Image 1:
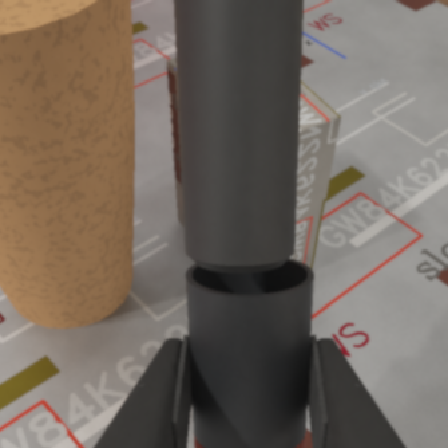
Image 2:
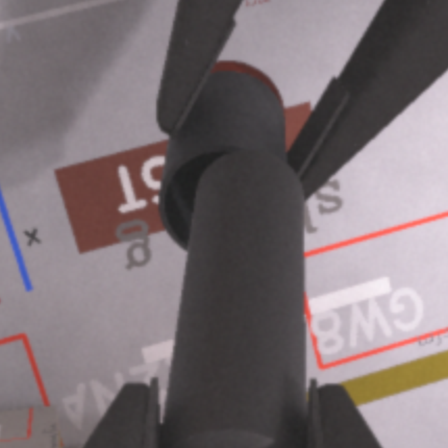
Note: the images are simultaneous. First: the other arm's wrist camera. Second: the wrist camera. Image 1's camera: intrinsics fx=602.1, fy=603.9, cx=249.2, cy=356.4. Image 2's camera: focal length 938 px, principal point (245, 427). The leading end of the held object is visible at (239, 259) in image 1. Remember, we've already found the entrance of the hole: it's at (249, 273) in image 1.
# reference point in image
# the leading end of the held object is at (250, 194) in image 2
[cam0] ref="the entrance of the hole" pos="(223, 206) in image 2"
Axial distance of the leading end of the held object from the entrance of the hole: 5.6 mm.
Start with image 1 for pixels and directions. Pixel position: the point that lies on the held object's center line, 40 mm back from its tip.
(238, 28)
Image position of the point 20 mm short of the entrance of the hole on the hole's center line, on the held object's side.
(249, 176)
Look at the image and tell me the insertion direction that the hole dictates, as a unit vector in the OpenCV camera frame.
[0.00, 0.89, 0.46]
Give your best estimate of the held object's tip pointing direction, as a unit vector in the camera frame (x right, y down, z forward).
[0.00, 0.90, 0.43]
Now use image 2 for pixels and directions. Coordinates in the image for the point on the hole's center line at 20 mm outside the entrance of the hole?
(219, 257)
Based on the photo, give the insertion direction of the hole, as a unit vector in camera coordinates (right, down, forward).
[0.02, -0.67, 0.75]
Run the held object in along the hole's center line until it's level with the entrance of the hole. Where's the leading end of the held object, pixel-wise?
(250, 181)
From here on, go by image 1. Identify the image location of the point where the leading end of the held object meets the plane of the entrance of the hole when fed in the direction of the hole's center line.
(240, 286)
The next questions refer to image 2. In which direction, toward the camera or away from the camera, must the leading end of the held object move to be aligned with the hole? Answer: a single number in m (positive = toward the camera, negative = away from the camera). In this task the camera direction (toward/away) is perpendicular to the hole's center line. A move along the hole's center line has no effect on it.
-0.006
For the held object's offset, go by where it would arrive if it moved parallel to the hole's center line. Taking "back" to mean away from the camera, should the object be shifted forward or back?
back
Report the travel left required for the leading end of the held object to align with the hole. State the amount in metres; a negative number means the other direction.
0.005
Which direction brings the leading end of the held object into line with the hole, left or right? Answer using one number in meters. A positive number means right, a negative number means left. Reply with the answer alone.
-0.005
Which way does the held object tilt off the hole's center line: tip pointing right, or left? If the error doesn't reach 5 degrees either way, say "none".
none
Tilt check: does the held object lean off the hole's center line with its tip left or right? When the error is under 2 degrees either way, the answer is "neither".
neither
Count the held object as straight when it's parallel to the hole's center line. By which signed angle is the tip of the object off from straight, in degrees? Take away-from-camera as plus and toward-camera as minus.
-1.8°
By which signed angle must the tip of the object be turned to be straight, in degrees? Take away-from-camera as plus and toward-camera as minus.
+1.8°
